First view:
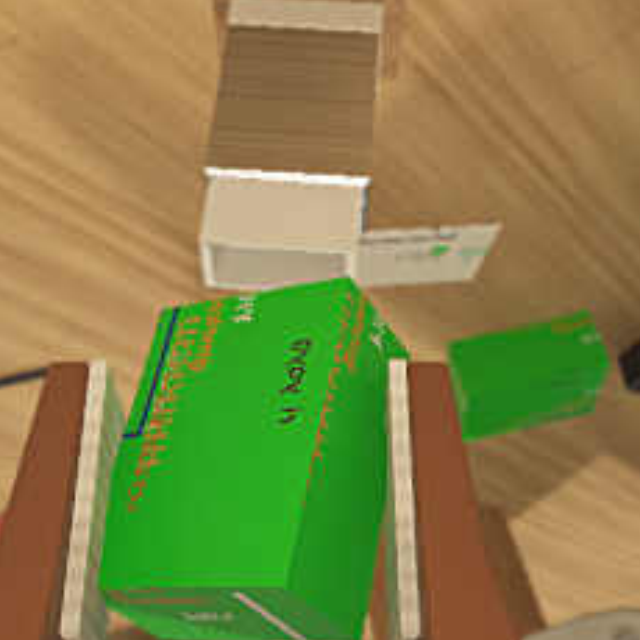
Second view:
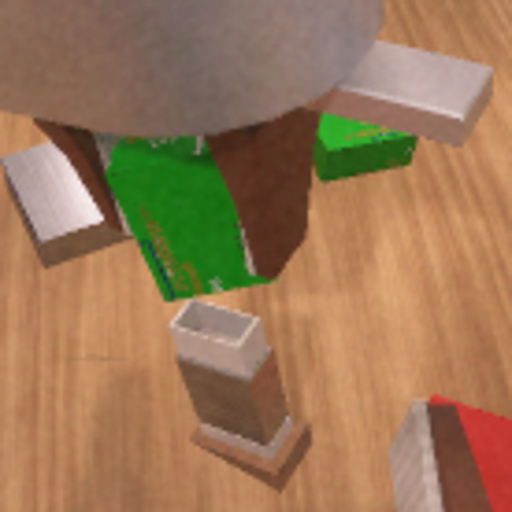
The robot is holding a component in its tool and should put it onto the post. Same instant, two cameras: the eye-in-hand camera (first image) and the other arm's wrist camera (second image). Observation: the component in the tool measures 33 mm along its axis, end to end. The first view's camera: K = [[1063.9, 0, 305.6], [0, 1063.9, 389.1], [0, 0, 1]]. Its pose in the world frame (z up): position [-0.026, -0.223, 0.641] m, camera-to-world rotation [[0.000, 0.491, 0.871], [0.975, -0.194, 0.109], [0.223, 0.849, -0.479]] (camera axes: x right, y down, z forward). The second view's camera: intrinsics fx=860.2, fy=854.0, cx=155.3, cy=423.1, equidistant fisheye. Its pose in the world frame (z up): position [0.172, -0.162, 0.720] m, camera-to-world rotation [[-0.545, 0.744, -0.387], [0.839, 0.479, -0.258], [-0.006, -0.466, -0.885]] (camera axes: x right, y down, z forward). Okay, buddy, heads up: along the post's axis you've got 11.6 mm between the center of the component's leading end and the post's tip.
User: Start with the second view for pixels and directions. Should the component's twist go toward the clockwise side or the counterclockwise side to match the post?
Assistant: clockwise
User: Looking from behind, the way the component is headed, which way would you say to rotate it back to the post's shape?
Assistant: Clockwise.
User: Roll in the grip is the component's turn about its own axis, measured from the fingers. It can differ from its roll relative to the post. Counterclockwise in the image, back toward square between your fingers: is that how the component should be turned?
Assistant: No
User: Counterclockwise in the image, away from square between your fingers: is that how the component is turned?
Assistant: Yes
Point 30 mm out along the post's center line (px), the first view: (250, 501)
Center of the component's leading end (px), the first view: (285, 329)
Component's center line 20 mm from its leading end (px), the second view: (192, 194)
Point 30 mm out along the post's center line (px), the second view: (179, 216)
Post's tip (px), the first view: (278, 269)
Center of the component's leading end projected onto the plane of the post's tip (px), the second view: (233, 308)
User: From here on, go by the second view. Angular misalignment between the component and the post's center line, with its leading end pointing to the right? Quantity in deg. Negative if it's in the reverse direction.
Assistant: 4
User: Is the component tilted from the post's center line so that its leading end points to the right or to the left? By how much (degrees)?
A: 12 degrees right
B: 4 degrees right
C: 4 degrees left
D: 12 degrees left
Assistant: B
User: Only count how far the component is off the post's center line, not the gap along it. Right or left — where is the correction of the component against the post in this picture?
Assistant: Left
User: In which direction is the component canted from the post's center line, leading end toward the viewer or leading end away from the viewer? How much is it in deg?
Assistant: Toward, 4 degrees
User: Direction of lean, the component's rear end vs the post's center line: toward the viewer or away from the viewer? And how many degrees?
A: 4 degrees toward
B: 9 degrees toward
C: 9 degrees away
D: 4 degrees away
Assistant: D
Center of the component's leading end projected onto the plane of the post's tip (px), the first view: (295, 244)
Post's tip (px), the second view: (213, 321)
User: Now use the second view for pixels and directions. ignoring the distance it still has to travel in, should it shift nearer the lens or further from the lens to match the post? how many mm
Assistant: nearer the lens, 2.3 mm
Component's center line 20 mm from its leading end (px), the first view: (246, 493)
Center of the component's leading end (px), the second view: (222, 270)
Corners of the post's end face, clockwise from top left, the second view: (190, 297), (260, 318), (238, 348), (168, 325)
